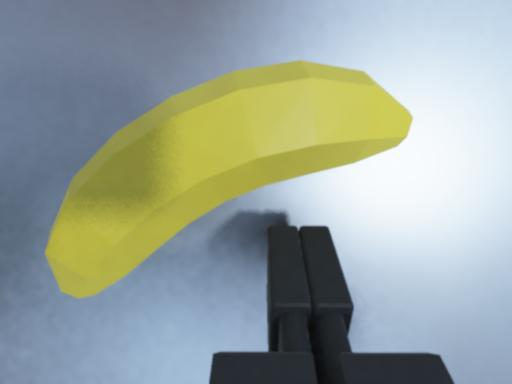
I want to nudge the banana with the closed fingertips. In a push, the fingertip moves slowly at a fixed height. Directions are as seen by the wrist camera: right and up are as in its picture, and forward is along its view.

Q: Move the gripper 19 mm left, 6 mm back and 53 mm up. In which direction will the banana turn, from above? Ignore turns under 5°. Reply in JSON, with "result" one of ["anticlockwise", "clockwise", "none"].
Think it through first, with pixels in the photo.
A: The push goes from (295, 263) to (226, 64).
In the photo, it goes mostly up.
The center of mass is at (206, 164).
The push's line passes right of the center of mass.
Pushing up, right of the center of mass, turns it counterclockwise.
Answer: {"result": "anticlockwise"}
